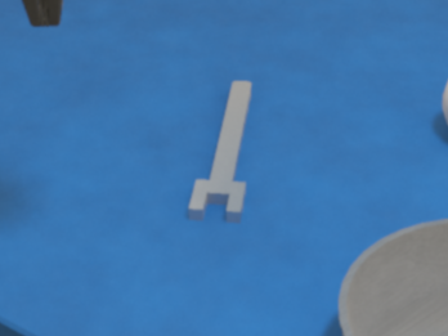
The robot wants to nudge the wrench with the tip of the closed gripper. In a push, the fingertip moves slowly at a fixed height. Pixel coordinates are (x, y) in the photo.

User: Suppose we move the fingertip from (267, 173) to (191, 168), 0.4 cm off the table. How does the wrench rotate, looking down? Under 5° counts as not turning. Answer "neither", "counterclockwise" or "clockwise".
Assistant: clockwise
